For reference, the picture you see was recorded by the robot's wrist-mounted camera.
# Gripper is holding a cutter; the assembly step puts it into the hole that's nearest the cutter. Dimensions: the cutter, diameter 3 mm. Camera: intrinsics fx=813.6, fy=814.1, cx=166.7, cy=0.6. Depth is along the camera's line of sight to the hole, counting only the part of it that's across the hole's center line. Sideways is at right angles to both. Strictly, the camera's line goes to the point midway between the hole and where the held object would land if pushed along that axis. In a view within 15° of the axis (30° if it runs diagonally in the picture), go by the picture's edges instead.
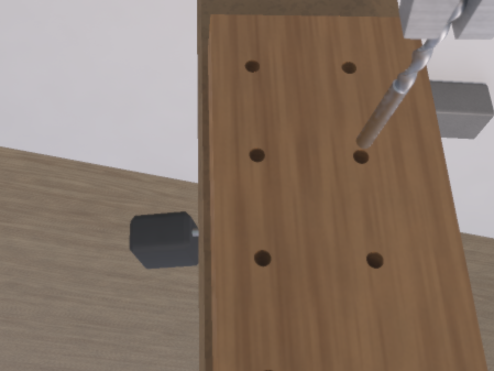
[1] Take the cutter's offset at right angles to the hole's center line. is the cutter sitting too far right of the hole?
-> no

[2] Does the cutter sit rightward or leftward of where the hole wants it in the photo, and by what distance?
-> Leftward, 1 mm

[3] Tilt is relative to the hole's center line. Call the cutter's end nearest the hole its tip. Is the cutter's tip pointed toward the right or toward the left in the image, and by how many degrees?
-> Toward the left, 5.1°

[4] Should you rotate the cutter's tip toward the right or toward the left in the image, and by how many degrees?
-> Toward the right, 5.1°

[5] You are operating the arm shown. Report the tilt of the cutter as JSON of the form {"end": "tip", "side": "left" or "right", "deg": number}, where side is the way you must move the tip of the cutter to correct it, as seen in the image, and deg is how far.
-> {"end": "tip", "side": "right", "deg": 5.1}
